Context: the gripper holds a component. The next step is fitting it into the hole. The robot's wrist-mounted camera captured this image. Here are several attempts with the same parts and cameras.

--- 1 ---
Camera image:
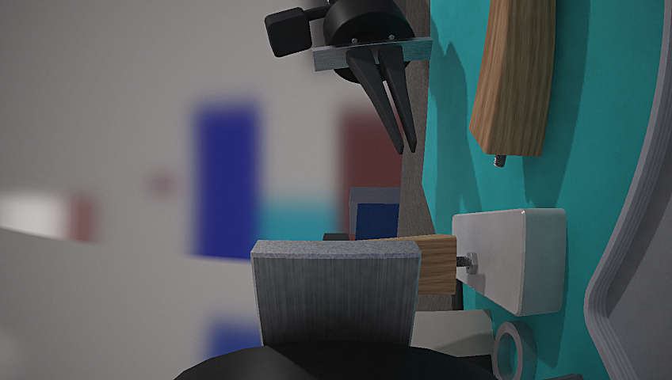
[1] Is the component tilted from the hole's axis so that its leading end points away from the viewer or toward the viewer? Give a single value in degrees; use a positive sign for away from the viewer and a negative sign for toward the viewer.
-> +5.2
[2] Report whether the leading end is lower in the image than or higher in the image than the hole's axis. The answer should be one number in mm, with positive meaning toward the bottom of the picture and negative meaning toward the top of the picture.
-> -1
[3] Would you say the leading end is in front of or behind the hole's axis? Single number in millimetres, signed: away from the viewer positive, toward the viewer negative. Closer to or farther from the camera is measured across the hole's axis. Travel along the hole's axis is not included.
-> -2
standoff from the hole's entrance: 0 mm

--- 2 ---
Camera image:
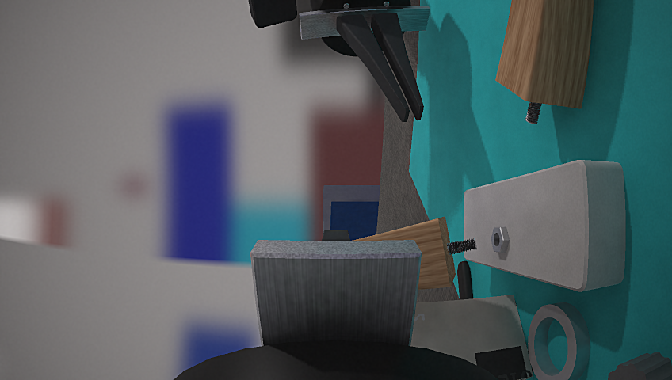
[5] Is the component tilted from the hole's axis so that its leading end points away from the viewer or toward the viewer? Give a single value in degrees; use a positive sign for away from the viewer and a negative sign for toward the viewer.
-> -25.4
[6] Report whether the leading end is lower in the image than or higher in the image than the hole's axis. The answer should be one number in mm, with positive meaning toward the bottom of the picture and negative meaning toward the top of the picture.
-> +1
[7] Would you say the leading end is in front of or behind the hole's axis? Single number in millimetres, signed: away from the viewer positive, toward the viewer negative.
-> -3
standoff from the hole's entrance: 12 mm

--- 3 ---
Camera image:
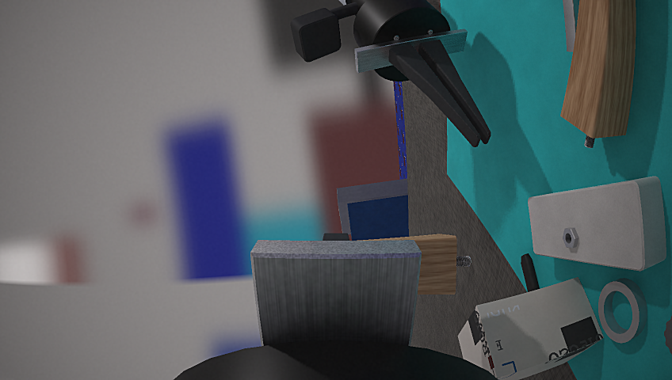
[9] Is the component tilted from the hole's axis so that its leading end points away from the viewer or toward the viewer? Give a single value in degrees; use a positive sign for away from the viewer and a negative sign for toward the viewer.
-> +4.0
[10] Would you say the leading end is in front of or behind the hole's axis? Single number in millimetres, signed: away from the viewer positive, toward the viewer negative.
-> +1
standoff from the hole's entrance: 69 mm
